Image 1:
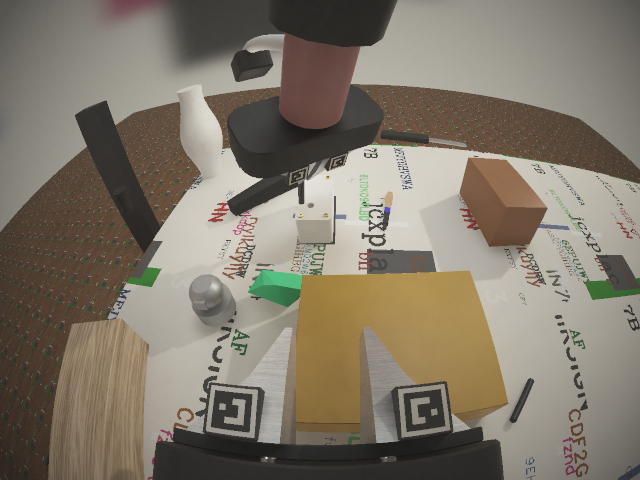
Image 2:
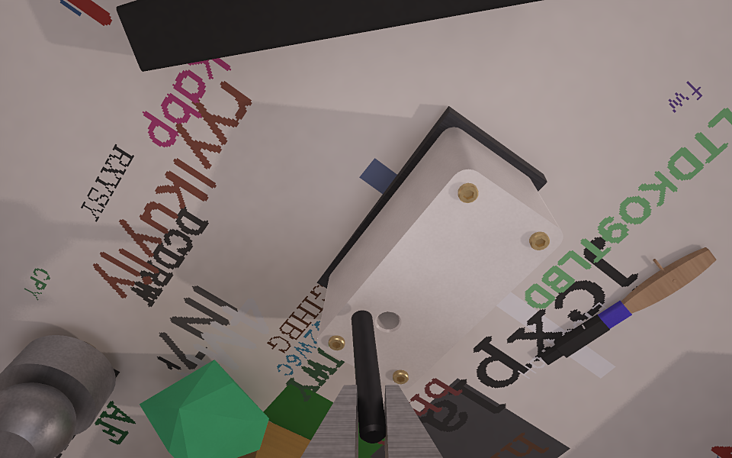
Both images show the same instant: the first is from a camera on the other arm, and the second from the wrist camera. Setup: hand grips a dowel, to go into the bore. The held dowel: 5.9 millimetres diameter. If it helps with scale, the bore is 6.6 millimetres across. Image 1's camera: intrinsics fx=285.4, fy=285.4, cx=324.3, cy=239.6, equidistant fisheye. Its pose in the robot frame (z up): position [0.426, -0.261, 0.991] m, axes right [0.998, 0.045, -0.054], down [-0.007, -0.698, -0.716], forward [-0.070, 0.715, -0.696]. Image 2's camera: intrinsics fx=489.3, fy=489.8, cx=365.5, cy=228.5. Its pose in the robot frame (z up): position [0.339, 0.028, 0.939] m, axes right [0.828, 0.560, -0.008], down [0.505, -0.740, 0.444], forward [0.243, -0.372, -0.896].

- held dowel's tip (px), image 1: [301, 203]
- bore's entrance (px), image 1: [310, 205]
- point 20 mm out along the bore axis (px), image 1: [308, 189]
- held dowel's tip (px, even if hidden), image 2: [361, 316]
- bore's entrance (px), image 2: [388, 322]
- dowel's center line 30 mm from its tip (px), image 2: [370, 403]
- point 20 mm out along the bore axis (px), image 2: [387, 373]
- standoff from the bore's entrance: 3.1 mm
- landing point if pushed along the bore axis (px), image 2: [362, 309]
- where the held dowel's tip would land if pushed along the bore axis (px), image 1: [301, 205]

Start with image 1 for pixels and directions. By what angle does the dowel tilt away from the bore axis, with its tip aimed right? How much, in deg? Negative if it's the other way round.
-7

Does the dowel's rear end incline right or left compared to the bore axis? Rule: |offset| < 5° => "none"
right

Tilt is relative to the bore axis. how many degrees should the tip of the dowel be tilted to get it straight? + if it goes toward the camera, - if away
-2°

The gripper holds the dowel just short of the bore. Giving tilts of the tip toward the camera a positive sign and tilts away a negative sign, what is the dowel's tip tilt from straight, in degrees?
+2°

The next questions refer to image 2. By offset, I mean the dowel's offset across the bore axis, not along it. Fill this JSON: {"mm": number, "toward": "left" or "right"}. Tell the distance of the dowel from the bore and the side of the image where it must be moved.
{"mm": 7.6, "toward": "right"}
